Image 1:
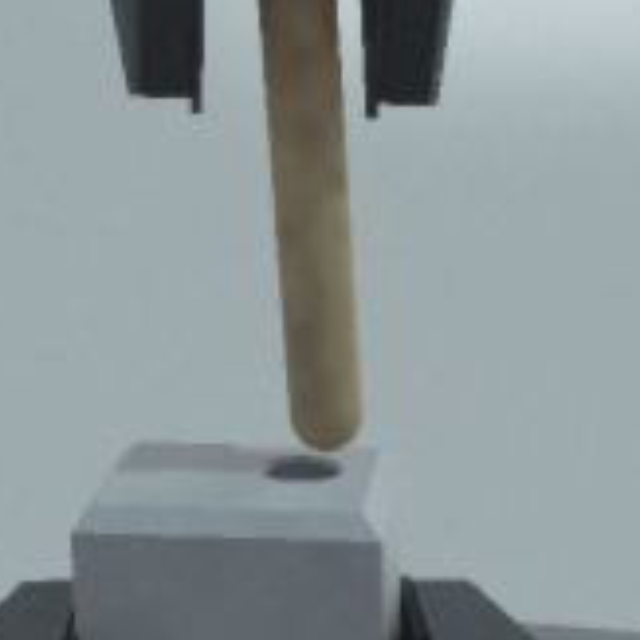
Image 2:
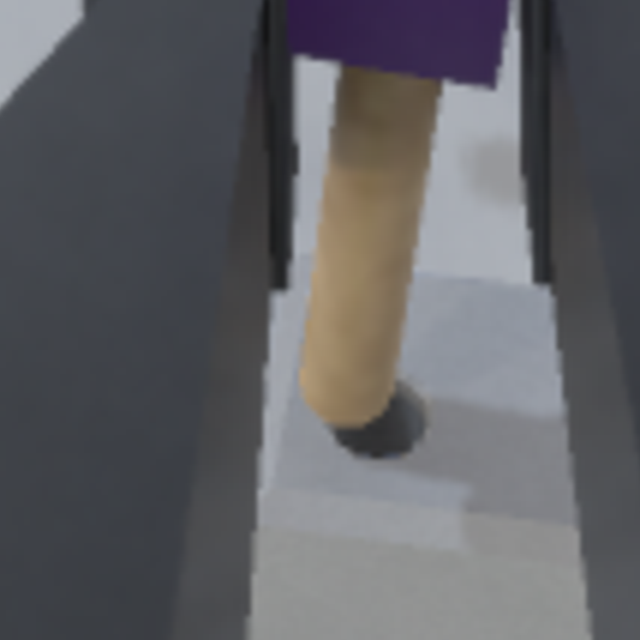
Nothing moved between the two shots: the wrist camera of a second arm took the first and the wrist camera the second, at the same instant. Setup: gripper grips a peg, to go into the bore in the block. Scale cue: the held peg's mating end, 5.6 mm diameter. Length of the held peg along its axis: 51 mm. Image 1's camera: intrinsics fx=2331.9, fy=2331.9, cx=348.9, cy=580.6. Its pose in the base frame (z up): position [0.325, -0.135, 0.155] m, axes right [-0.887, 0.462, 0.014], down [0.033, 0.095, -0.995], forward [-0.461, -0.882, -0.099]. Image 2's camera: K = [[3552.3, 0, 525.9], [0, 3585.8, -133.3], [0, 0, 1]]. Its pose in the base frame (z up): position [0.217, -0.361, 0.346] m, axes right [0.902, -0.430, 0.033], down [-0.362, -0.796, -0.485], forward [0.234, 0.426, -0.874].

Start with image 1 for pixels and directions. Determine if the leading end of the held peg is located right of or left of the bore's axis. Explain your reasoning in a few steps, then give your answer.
Tip at [328, 449], bore at [301, 468]
Gap along the axis ≈ 1.4 mm
Pushed straight in, it lands at [329, 466]
Its miss has a component of 27.9 px right
Scale that way ≈ 13.23 px/mm
Offset = 27.9 / 13.23 = 2.1 mm
Answer: Right
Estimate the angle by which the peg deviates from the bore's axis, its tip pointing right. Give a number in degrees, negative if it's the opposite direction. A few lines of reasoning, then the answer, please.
Tip at [328, 449]
30 mm back along its center line: [300, 45]
If it were straight, that would be at [327, 44]
The difference has a component of 27.3 px left
At about 14.05 px/mm, that's 27.3 / 14.05 = 1.9 mm
Its back end leans asin(1.9 / 30) = 4° that way, so its tip points right
Answer: 4
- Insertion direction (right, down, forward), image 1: [0.00, 0.94, 0.34]
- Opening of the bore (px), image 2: [379, 412]
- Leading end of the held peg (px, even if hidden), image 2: [343, 405]
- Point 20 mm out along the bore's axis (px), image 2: [387, 203]
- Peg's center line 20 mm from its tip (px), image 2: [373, 196]
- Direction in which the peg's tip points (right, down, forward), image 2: [-0.12, 0.68, 0.73]
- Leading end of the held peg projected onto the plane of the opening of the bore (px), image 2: [343, 418]
